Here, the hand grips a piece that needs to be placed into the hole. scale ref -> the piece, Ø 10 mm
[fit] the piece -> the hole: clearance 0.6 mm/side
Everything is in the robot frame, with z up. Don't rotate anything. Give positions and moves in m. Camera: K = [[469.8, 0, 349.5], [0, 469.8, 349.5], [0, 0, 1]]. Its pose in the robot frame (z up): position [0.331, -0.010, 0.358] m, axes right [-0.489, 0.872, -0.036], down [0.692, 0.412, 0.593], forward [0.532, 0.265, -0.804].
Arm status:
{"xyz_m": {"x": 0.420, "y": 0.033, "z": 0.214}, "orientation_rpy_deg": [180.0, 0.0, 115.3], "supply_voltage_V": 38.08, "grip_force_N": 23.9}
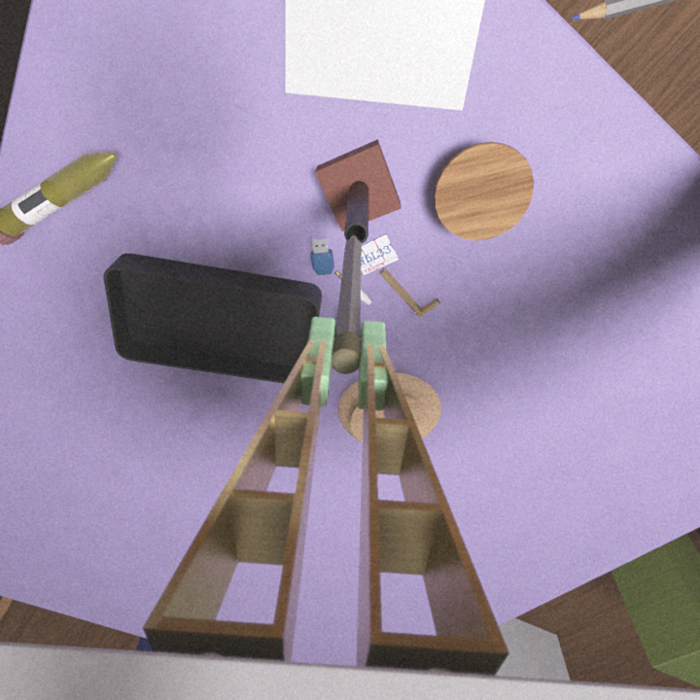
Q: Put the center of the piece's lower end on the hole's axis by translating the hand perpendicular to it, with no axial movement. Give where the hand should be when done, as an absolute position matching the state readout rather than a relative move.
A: {"x": 0.419, "y": 0.034, "z": 0.214}
